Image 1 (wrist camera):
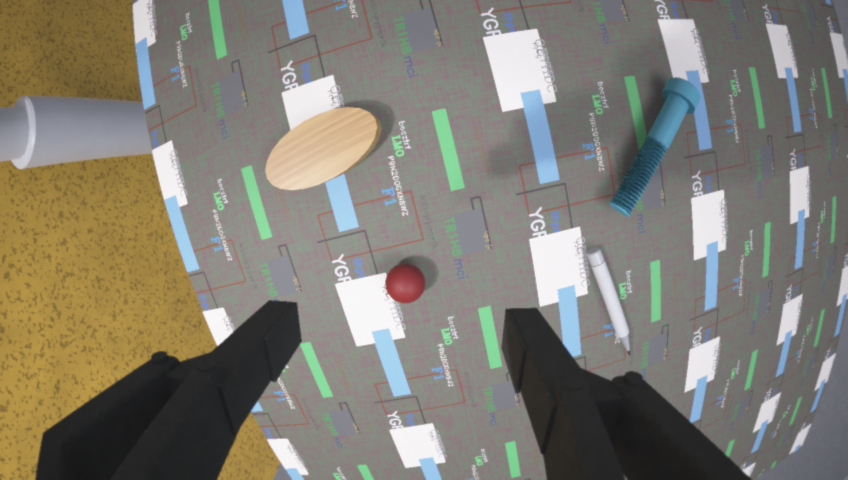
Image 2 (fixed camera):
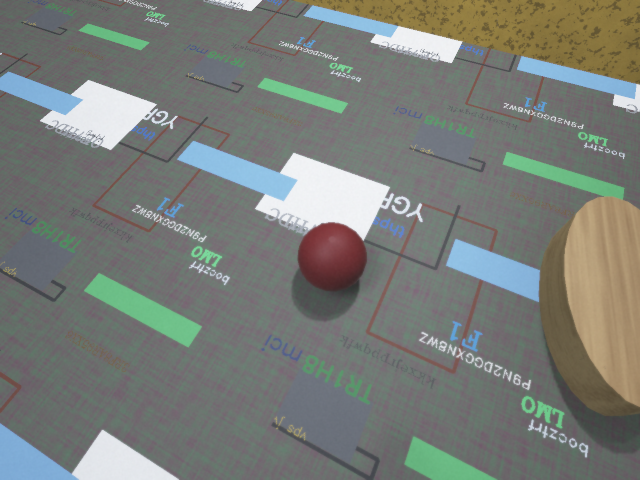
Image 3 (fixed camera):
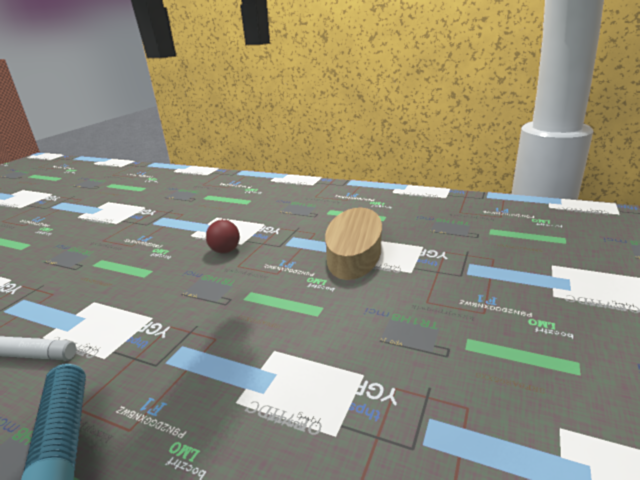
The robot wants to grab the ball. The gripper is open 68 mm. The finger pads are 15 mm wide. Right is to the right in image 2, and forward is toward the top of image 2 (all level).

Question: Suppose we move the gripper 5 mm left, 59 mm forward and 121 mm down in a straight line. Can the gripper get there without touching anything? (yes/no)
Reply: yes
